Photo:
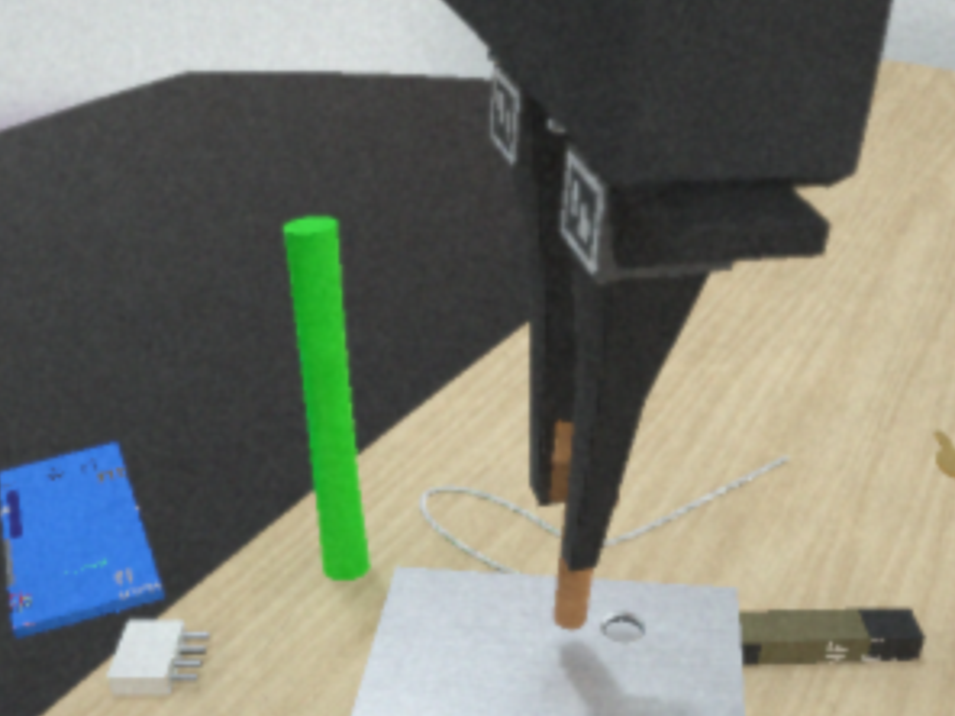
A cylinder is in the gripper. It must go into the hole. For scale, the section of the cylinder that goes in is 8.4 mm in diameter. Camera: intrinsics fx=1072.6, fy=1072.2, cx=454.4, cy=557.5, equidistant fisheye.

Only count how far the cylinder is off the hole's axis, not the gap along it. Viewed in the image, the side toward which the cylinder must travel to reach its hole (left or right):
Right

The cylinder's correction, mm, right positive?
14 mm

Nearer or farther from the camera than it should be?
nearer

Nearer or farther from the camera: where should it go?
farther
